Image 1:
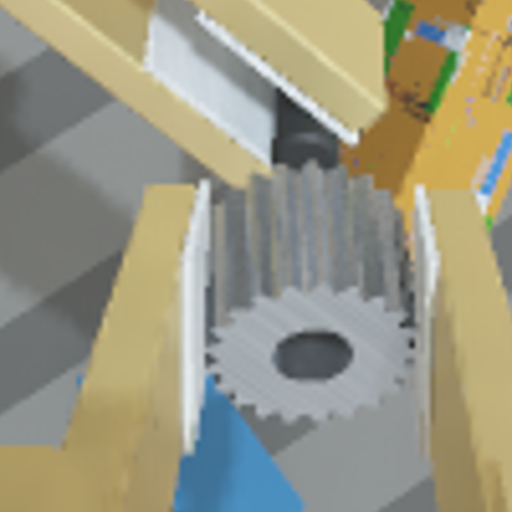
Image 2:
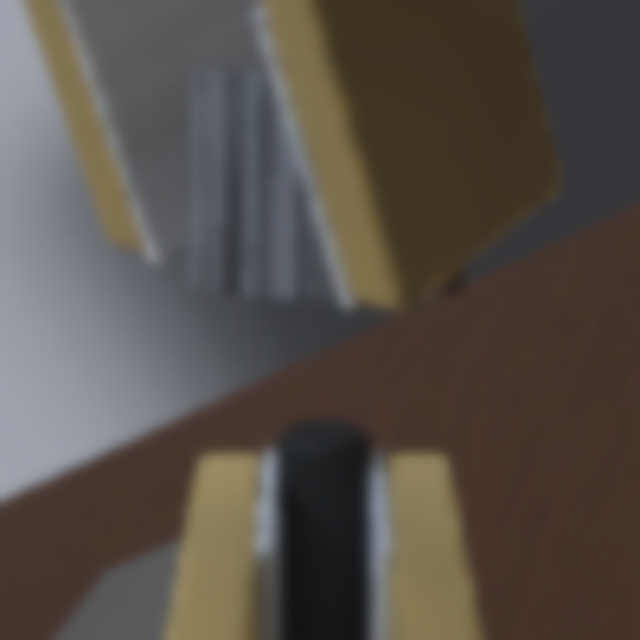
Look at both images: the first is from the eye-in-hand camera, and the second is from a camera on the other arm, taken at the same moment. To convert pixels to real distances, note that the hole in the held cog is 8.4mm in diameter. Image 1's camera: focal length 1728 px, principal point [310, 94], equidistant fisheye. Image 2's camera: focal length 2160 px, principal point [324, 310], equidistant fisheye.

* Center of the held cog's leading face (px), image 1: [303, 234]
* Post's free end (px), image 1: [305, 164]
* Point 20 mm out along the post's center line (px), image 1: [302, 279]
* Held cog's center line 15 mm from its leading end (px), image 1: [311, 338]
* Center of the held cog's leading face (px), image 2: [326, 285]
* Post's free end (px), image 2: [324, 430]
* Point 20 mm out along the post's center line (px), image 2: [324, 193]
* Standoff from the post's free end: 12.3 mm
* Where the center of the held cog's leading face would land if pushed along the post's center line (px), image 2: [326, 429]
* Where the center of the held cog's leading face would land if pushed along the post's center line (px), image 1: [305, 165]

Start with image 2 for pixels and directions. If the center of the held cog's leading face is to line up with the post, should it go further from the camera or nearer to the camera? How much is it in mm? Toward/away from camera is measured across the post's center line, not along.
Nearer, 0.1 mm

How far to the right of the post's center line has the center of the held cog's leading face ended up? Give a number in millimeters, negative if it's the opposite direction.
0.2

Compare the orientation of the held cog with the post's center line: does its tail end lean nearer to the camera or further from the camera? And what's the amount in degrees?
Further, 7 deg

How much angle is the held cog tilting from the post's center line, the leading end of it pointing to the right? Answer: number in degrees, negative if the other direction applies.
-1
